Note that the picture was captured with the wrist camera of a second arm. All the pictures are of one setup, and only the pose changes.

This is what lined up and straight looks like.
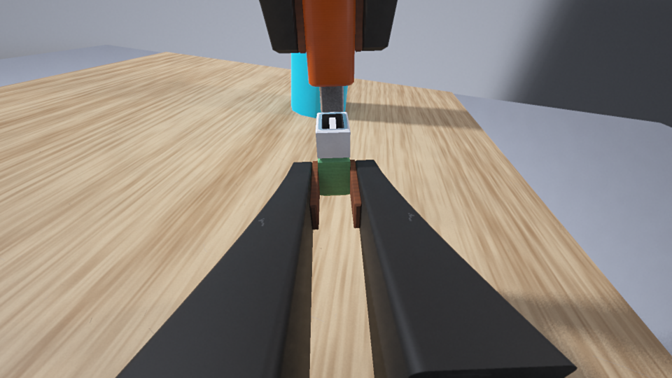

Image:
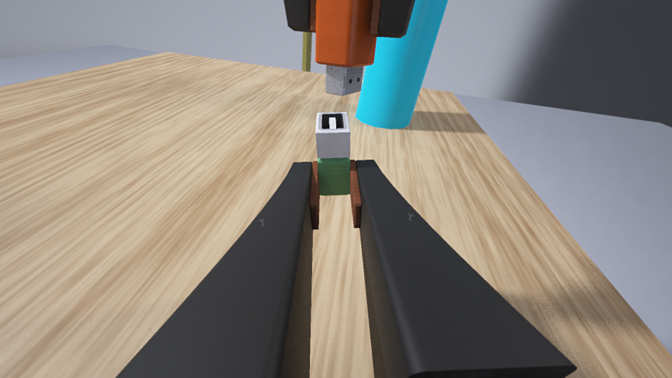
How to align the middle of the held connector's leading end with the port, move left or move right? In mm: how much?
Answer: Left, 3.5 mm
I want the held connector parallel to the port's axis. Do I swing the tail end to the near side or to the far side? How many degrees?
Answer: Near side, 7°
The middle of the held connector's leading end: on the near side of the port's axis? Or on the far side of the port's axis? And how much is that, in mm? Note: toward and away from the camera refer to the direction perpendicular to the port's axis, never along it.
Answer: Far side, 3.1 mm
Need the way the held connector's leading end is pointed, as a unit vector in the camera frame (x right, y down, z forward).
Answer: [-0.06, 0.87, 0.49]

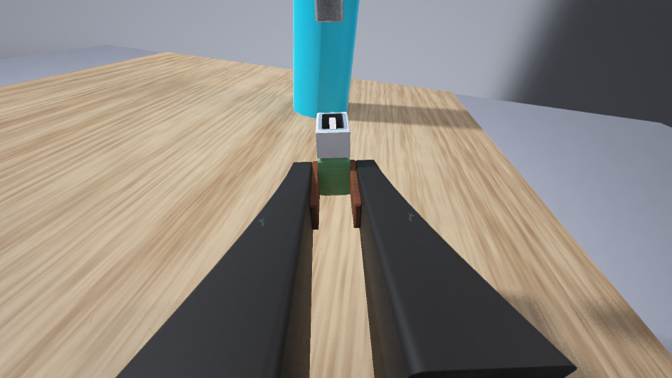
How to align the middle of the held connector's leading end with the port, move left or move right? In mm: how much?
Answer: 0.0 mm
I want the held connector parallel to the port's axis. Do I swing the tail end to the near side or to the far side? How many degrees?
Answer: 0°
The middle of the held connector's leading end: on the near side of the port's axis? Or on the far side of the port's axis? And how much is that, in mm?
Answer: 0.0 mm
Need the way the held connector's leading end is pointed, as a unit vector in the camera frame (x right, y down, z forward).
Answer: [0.02, 0.81, 0.59]
